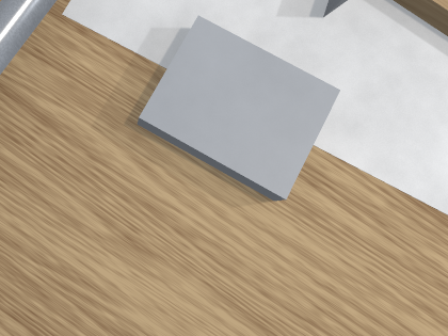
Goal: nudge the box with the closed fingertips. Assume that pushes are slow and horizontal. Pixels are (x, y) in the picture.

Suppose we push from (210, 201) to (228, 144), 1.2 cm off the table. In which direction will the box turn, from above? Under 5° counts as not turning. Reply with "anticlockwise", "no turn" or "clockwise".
no turn
